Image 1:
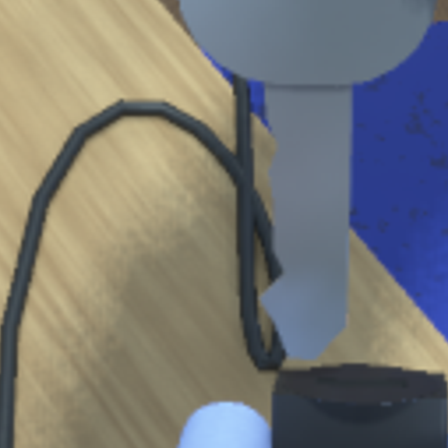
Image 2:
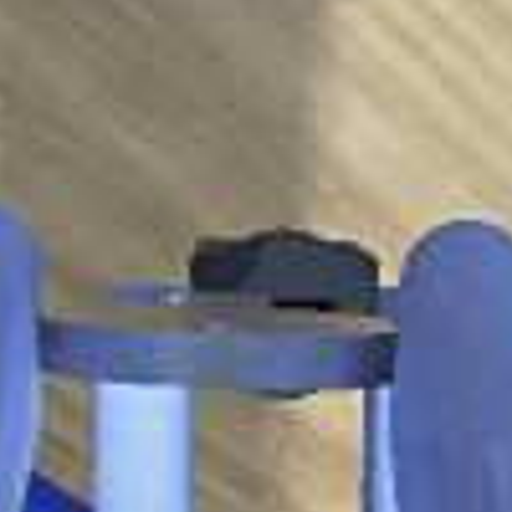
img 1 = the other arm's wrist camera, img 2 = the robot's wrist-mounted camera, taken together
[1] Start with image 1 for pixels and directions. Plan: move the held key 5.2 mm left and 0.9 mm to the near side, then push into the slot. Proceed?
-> No. That move goes the wrong way. Turn the held key 2.2° counterclockwise, as seen from its rear end. Move the held key 5.2 mm right and 0.9 mm to the near side. Then push it straight in.
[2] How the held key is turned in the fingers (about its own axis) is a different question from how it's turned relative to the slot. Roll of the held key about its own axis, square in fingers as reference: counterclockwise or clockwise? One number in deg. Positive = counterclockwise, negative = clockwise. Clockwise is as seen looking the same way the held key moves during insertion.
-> 0.0
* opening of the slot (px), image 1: [361, 383]
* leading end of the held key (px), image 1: [302, 356]
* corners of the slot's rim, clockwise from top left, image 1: [316, 378], [406, 380], [407, 387], [315, 385]
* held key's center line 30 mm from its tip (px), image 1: [308, 4]
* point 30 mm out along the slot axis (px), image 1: [370, 31]
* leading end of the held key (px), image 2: [218, 305]
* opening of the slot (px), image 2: [284, 314]
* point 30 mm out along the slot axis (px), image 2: [297, 348]
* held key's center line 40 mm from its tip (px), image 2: [217, 352]
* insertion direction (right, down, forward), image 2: [-0.03, 0.03, 1.00]
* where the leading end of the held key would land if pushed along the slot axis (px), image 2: [219, 303]
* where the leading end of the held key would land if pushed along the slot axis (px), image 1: [302, 379]
